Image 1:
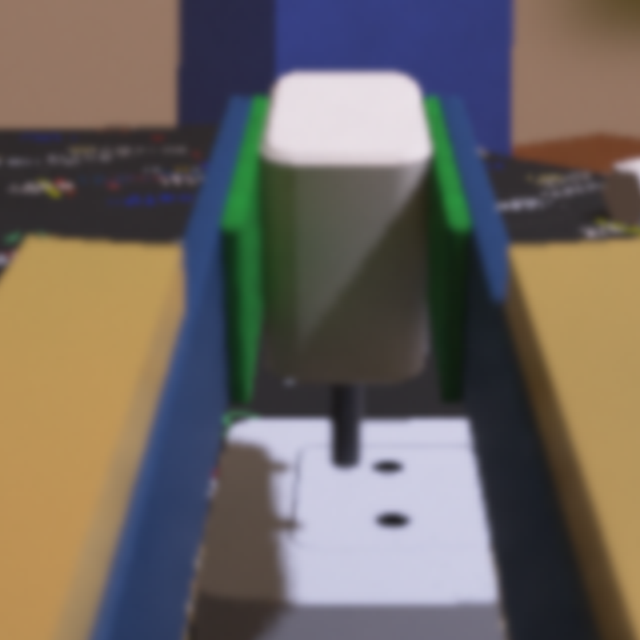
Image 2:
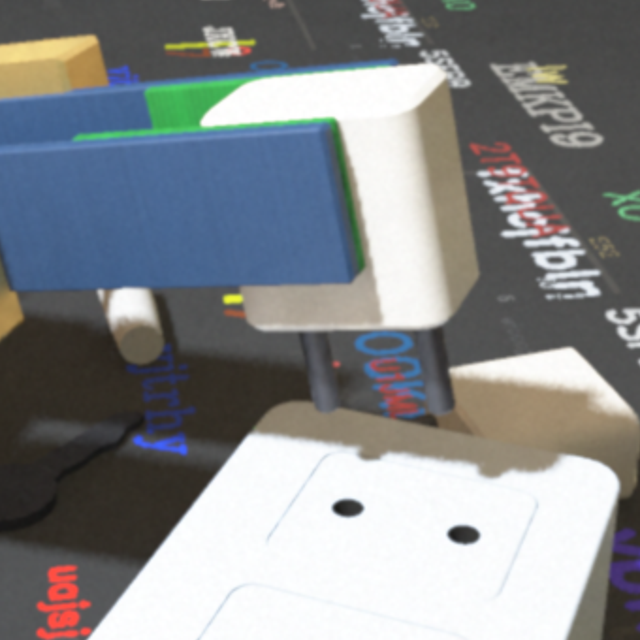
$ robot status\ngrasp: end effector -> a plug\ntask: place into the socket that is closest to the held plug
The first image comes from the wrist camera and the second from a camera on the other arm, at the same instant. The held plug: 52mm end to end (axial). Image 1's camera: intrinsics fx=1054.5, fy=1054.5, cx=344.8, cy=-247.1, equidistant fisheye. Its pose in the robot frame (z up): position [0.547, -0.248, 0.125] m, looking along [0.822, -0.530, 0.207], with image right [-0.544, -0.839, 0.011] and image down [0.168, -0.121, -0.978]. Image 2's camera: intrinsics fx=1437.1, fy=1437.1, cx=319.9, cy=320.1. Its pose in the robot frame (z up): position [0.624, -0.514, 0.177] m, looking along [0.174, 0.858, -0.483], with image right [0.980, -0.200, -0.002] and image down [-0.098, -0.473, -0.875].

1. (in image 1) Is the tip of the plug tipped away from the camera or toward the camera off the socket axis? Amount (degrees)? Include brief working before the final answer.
If it were straight, the plug would be seen about 65° from end-on
It's seen about 53° from end-on
Its rear end leans 65 - 53 = 12° toward the camera, so its tip points away from the camera
Final answer: away, 12 degrees

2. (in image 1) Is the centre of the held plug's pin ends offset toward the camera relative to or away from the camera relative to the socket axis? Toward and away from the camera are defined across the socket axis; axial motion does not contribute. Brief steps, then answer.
Image 1: tip at [345, 425], socket at [390, 492]
Image 2: tip at [384, 408], socket at [405, 521]
Let g be the gap along the axis, d the offset away from image 1's camera, and s the offset to the right in image 1
s ≈ -6.9 mm
In image 1 it looks 10.3 mm out along the axis: 0.88 g + 0.47 d + 0.01 s = 10.3
In image 2 it looks -3.8 mm across the axis (right is positive): 0.95 d - 0.32 s = -3.8
Solving: g = 15.2 mm, d = -6.3 mm
Final answer: toward

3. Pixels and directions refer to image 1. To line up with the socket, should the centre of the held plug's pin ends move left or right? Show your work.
Tip at [345, 425], socket at [390, 492]
Gap along the axis ≈ 15.1 mm
Pushed straight in, it lands at [344, 510]
Its miss has a component of 45.5 px left
Scale that way ≈ 6.6 px/mm
Offset = 45.5 / 6.6 = 6.9 mm
Final answer: right
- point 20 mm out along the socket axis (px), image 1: [392, 381]
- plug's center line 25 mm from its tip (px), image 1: [345, 284]
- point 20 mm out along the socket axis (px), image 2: [408, 412]
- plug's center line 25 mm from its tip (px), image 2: [355, 262]
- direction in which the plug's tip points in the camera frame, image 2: [0.19, 0.90, 0.40]
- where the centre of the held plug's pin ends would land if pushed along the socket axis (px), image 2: [382, 488]
